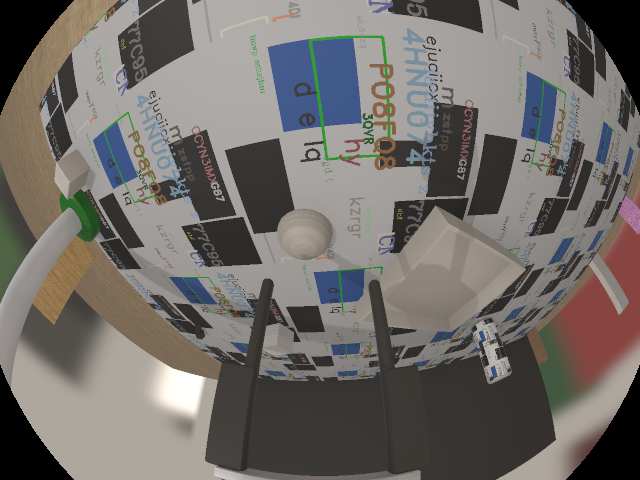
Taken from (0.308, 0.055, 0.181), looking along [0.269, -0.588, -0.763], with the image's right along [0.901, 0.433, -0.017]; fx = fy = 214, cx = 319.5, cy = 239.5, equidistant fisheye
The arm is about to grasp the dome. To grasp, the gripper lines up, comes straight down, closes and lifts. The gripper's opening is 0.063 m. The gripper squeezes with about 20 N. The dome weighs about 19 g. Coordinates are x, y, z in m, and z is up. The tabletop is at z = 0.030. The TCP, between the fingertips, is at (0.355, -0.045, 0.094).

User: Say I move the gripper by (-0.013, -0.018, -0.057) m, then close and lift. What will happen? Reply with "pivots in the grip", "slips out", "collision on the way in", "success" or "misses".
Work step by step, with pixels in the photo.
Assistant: Open fingertips: (265, 239) and (335, 240)
Their height above the table: 0.007 m
Way in: clear.
The fingers overlap it by 0.018 m from their tips.
Width at the pads: 0.047 m
Once gripped, the pads press on it about 25° from head-on.
Weight: about 19 g
Center of mass: (304, 238), 0.003 m horizontally from the middle of where it's gripped
The pads can hold that.
Answer: success

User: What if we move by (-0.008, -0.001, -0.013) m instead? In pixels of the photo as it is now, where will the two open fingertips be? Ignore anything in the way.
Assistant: (265, 265) and (355, 267)

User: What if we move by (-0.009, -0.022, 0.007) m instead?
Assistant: (251, 302) and (340, 306)
